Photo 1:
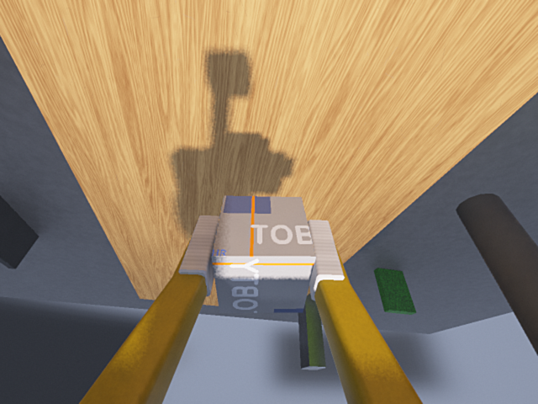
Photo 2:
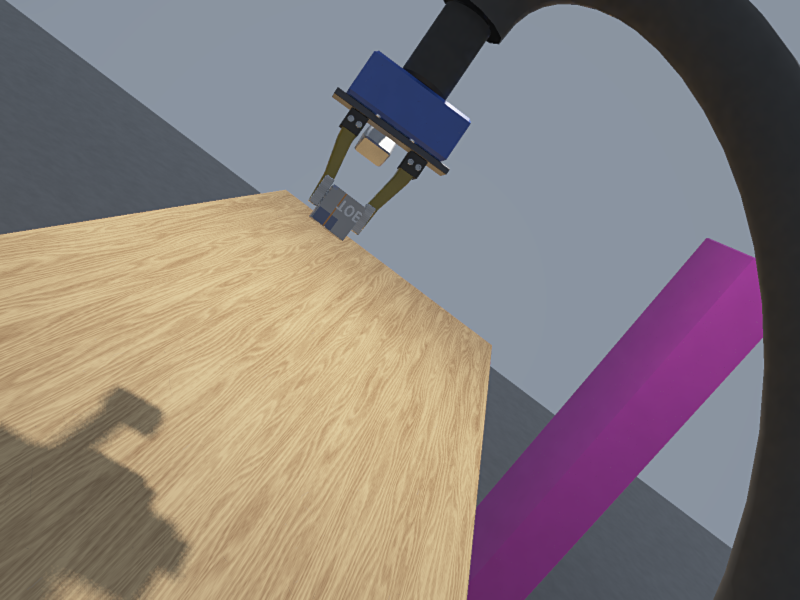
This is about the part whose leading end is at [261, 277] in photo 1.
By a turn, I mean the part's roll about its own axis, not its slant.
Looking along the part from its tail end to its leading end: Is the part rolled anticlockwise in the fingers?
Yes

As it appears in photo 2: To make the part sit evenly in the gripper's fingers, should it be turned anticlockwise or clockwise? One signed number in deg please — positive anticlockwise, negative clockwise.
2.5

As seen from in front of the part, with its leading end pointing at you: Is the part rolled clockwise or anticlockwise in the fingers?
Clockwise
